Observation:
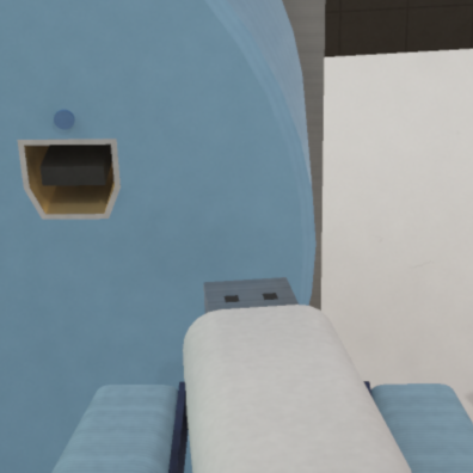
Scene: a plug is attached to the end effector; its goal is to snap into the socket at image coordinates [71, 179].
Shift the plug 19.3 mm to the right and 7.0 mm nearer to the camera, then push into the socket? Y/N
No. That move goes the wrong way. Swing the plug's rear end 3° to the left and 18° further from the camera, pivoting on its tip. Shift the plug 19.3 mm to the left and 7.0 mm nearer to the camera. Then guide it straight in.
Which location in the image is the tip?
[246, 315]
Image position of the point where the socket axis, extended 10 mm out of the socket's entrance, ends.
[51, 233]
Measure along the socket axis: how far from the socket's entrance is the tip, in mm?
7.8 mm
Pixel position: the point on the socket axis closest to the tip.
[56, 220]
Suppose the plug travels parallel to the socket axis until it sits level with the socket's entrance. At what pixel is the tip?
[247, 270]
